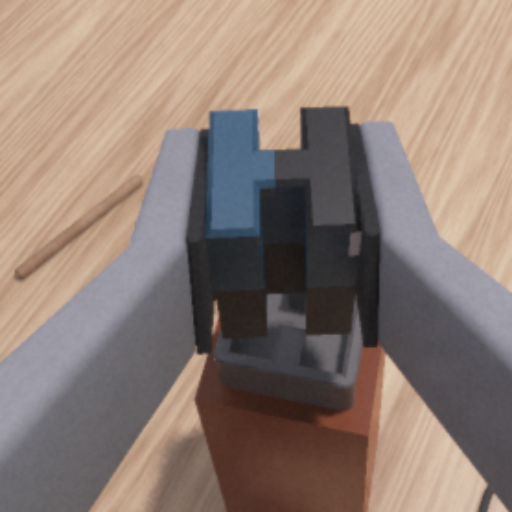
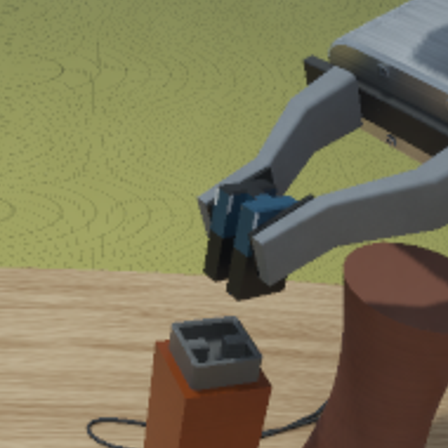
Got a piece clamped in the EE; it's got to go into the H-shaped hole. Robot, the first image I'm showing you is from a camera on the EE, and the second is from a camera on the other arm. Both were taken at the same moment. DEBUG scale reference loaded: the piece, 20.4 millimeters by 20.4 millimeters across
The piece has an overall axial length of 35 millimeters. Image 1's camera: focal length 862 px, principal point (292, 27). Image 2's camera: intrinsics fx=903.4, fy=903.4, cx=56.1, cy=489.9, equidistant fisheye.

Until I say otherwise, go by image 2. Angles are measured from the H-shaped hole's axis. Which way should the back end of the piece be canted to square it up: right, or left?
It should be canted left.

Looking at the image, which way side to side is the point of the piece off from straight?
Left

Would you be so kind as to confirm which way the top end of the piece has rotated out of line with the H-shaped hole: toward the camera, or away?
Away

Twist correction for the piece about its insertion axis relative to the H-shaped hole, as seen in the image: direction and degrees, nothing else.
clockwise 14°

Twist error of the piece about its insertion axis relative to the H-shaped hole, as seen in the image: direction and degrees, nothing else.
counterclockwise 14°

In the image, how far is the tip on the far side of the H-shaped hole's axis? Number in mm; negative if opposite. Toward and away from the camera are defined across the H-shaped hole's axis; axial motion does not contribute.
3.5

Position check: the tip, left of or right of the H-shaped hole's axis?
Right

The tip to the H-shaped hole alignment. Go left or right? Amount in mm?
6.0 mm left
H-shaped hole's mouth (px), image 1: (296, 307)
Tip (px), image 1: (284, 278)
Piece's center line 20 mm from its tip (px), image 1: (282, 218)
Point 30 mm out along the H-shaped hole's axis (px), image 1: (290, 221)
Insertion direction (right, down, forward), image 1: [0.04, 0.71, 0.71]
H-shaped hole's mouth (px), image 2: (216, 339)
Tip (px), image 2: (243, 283)
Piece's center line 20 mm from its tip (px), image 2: (252, 232)
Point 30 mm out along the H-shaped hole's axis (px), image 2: (227, 269)
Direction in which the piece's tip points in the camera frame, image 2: [-0.05, 0.72, 0.69]
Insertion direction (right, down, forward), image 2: [-0.01, 0.68, 0.73]
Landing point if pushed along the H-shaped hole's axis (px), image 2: (233, 336)
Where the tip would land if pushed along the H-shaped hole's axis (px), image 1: (290, 341)
